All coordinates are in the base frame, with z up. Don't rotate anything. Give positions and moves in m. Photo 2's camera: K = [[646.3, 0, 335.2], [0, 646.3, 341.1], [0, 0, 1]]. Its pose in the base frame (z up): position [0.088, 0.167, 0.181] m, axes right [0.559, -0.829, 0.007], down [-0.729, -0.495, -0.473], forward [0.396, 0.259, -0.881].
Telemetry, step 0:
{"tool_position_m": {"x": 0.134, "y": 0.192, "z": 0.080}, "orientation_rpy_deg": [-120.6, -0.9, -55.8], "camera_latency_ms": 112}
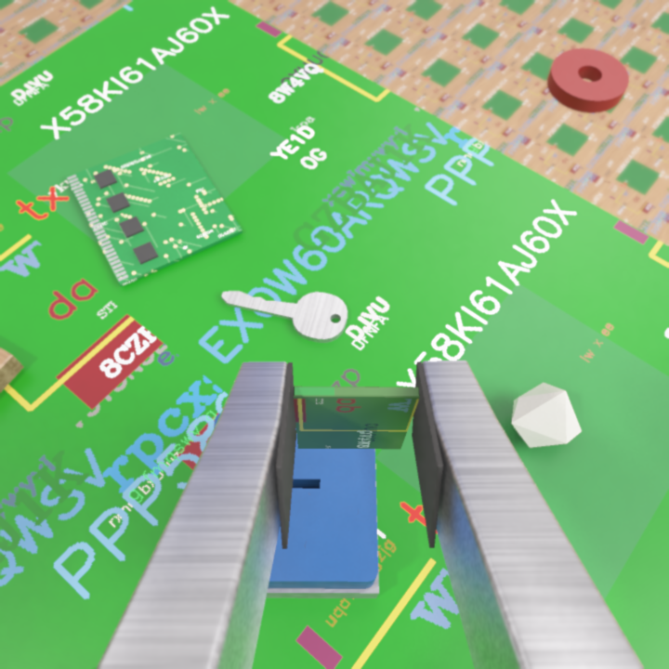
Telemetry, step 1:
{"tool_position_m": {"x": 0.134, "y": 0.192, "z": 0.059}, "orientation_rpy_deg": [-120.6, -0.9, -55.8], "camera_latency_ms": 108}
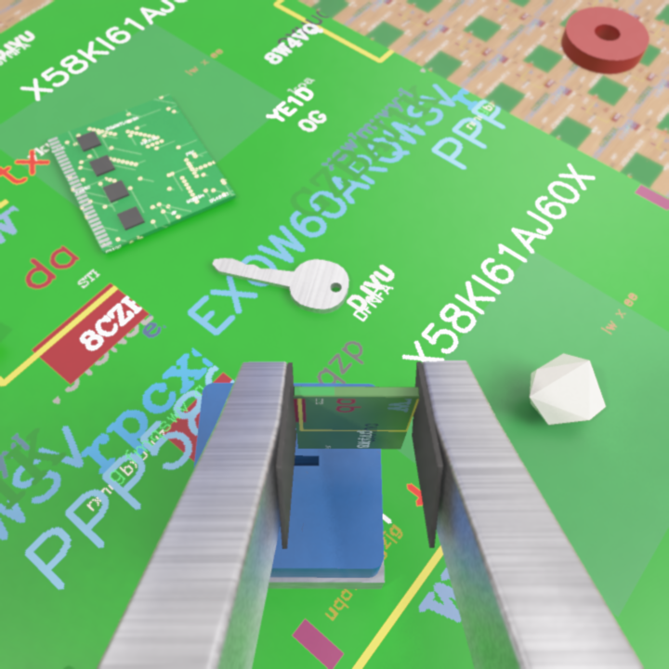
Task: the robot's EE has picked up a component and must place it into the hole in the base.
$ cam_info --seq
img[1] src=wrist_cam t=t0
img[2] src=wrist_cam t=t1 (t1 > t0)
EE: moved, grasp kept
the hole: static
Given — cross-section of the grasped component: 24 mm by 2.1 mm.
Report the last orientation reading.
[-120.6, -0.9, -55.8]
